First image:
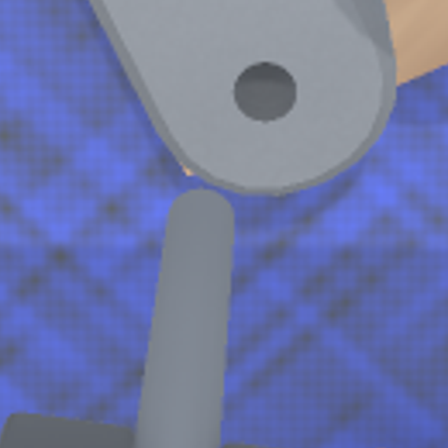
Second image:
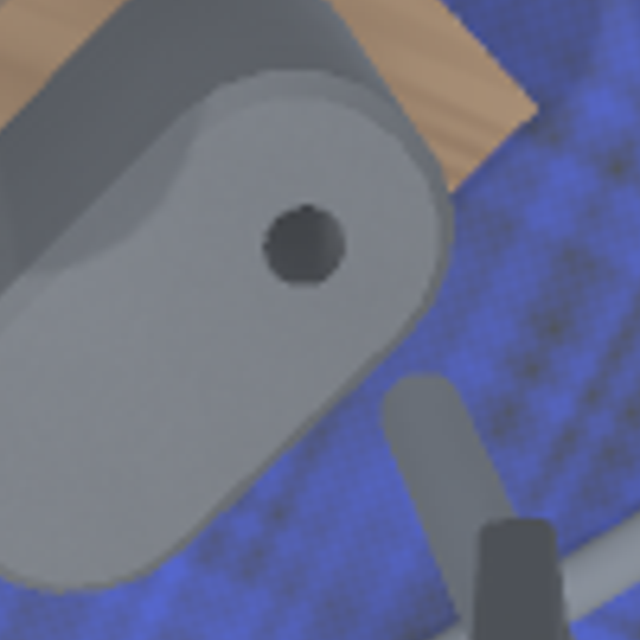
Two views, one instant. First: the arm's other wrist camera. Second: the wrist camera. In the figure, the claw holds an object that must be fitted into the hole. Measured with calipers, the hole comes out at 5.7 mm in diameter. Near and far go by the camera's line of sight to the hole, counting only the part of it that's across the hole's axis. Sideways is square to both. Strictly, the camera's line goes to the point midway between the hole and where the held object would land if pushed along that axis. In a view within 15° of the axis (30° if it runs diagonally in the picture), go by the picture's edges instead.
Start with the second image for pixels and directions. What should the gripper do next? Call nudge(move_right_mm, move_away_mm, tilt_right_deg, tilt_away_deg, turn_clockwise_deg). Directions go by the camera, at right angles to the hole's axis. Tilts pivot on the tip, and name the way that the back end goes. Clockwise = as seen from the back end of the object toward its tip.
nudge(-1.8, -5.4, 2, -1, 0)
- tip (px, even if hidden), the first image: (201, 215)
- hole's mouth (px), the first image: (265, 92)
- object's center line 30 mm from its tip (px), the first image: (179, 423)
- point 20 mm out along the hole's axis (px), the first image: (266, 195)
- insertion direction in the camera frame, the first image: [-0.01, -0.23, 0.97]
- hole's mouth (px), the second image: (304, 246)
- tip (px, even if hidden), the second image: (418, 406)
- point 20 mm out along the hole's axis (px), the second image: (362, 359)
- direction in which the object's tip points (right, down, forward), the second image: [-0.20, -0.55, 0.81]
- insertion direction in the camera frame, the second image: [-0.23, -0.53, 0.82]
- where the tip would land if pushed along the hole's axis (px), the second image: (362, 300)
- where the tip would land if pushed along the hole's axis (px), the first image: (207, 118)

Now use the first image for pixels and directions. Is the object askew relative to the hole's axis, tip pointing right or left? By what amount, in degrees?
right, 1 degree
